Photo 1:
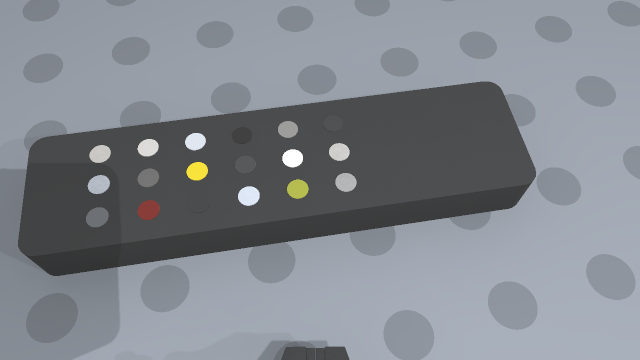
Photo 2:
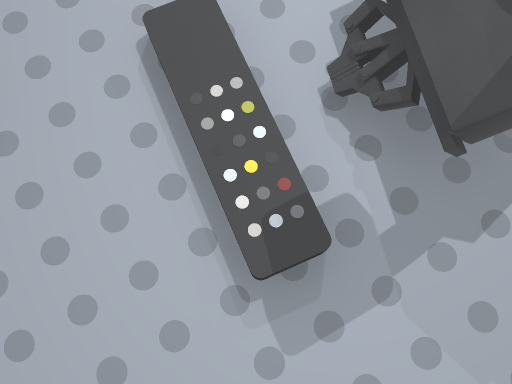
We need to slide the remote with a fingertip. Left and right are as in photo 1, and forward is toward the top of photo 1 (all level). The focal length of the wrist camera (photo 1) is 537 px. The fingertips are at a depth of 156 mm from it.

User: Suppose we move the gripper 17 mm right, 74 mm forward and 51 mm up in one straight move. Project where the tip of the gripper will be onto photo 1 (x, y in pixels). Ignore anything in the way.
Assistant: (379, 46)

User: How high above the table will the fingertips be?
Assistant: 61 mm

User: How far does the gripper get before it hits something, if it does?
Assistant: All the way

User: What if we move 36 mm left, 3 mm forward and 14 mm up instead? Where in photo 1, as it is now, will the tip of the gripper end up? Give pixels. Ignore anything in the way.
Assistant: (183, 336)
